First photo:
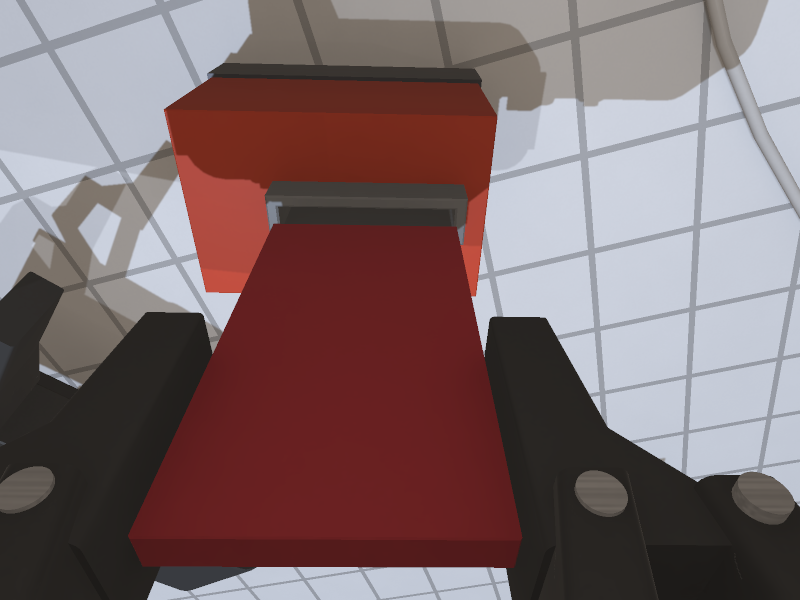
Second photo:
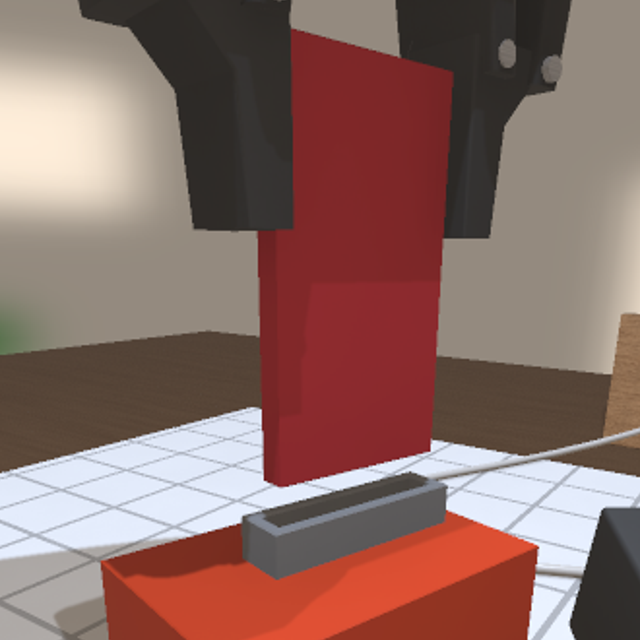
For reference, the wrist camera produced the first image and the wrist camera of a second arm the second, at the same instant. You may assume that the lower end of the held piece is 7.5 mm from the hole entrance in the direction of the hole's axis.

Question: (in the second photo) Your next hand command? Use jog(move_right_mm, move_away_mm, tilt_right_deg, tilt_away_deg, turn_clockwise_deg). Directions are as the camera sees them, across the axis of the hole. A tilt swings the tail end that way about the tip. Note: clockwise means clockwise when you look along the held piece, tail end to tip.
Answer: jog(-0.1, 0.0, 0, 0, 0)
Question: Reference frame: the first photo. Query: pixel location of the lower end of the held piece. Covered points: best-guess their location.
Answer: (365, 236)
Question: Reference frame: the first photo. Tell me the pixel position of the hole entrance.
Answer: (367, 221)
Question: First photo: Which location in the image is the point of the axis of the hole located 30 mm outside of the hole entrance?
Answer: (359, 289)
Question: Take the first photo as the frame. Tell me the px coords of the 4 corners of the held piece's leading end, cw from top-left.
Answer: (273, 223), (456, 226), (454, 248), (276, 245)
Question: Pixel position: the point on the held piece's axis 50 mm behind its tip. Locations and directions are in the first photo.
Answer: (347, 388)
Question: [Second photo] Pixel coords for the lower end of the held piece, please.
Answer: (353, 465)
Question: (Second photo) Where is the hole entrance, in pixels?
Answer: (351, 498)
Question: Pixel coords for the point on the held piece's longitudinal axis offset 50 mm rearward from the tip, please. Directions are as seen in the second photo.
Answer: (358, 210)
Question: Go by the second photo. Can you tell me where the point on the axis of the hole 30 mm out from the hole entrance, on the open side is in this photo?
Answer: (355, 358)
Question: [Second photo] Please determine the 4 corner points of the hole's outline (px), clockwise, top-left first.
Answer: (260, 516), (410, 475), (430, 483), (279, 526)
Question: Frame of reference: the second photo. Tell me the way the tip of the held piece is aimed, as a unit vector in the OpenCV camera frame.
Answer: [-0.02, 0.94, 0.33]
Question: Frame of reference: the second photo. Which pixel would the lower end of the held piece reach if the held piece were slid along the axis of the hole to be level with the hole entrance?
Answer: (352, 498)
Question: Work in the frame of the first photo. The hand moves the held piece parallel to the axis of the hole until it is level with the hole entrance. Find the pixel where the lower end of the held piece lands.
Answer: (367, 222)
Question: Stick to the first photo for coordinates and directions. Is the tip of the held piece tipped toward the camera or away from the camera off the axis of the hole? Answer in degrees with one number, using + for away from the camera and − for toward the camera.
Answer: 0
